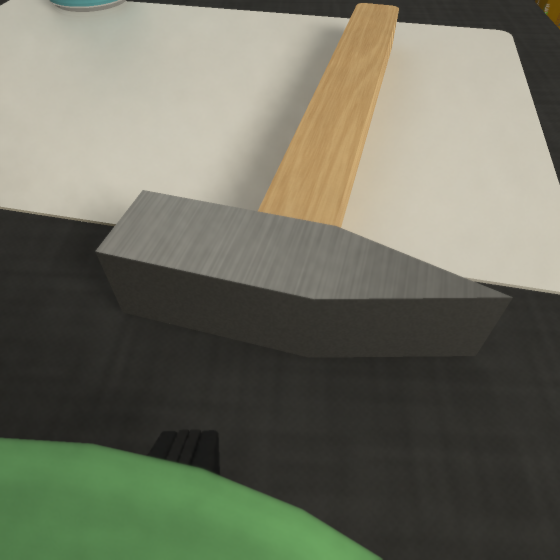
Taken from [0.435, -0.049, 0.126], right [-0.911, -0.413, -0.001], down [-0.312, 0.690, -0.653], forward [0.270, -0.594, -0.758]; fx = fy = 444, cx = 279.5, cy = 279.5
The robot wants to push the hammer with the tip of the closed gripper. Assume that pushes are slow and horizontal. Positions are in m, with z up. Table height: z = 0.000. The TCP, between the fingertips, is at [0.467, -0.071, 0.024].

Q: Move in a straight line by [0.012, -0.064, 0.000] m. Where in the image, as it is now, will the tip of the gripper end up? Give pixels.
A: [267, 259]

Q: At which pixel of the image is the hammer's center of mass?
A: [277, 251]

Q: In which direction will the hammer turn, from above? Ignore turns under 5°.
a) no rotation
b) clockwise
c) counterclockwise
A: a
